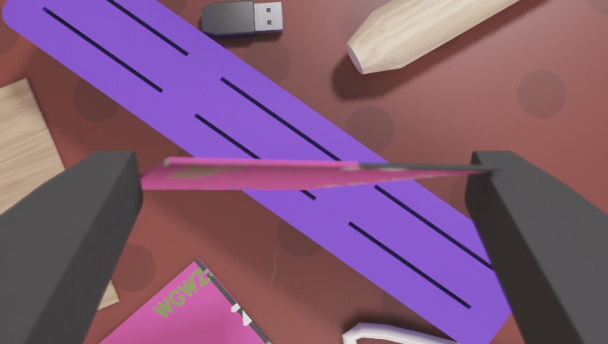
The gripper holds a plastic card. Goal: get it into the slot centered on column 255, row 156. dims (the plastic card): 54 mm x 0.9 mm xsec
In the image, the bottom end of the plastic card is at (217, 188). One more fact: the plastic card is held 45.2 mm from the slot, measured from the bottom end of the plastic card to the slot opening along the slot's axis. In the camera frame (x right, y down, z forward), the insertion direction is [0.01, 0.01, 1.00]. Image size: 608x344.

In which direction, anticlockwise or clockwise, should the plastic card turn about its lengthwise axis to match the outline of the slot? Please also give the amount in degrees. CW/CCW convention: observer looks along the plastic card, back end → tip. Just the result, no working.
Clockwise, 35 degrees

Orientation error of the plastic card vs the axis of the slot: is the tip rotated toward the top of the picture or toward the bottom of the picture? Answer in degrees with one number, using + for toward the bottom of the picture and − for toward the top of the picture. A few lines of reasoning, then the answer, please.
Tip at (217, 188)
50 mm back along its center line: (274, 178)
If it were straight, that would be at (175, 193)
The difference has a component of 14.7 px toward the top of the picture
At about 4.93 px/mm, that's 14.7 / 4.93 = 3.0 mm
Its back end leans asin(3.0 / 50) = 3° that way, so its tip points toward the bottom of the picture
Answer: +3

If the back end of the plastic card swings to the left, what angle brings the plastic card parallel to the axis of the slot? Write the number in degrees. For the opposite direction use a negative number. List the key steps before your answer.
Tip at (217, 188)
50 mm back along its center line: (274, 178)
If it were straight, that would be at (175, 193)
The difference has a component of 96.6 px to the right
At about 4.92 px/mm, that's 96.6 / 4.92 = 19.6 mm
Its back end leans asin(19.6 / 50) = 23° that way, so its tip points to the left
Answer: +23

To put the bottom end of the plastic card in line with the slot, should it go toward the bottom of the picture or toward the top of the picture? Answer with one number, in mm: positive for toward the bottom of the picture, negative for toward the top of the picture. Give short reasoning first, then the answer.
Tip at (217, 188), slot at (255, 156)
Gap along the axis ≈ 45.2 mm
Pushed straight in, it lands at (237, 185)
Its miss has a component of 28.7 px toward the bottom of the picture
Scale that way ≈ 2.69 px/mm
Offset = 28.7 / 2.69 = 10.7 mm
Answer: -10.7

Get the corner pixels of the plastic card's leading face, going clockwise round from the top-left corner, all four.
(124, 186), (299, 187), (299, 190), (124, 189)

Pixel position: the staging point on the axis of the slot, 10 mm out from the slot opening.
(252, 155)

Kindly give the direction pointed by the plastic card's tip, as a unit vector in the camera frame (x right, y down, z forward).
[-0.38, 0.07, 0.92]

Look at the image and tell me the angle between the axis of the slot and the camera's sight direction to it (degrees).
6 degrees
